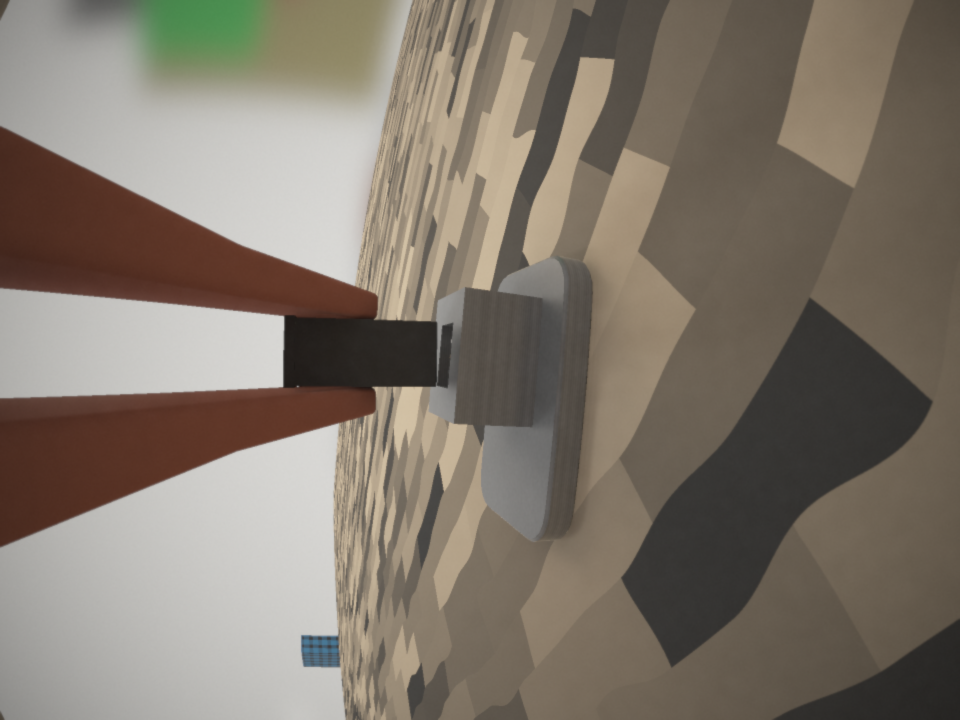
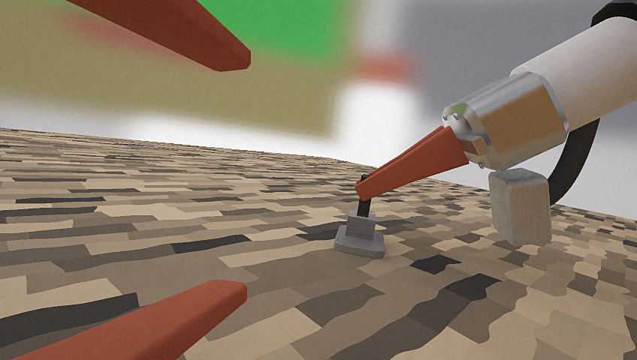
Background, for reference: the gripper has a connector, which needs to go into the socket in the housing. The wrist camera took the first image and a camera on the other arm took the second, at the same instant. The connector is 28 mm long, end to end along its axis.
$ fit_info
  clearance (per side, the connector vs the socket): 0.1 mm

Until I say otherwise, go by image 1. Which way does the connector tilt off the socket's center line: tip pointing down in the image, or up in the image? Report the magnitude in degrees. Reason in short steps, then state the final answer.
Tip at [432, 354]
20 mm back along its center line: [327, 352]
If it were straight, that would be at [327, 345]
The difference has a component of 7.6 px down in the image
At about 5.45 px/mm, that's 7.6 / 5.45 = 1.4 mm
Its tail end leans asin(1.4 / 20) = 4° that way, so its tip points up in the image
So: 4° up
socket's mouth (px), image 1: [444, 355]
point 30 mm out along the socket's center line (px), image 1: [287, 341]
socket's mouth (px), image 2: [362, 214]
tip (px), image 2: [363, 211]
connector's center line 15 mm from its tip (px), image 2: [366, 192]
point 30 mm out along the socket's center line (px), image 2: [369, 176]
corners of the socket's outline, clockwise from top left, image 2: [357, 212], [368, 214], [368, 217], [356, 215]
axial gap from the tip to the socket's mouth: 2.4 mm
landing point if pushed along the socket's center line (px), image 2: [362, 214]
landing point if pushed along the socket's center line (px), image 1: [444, 355]
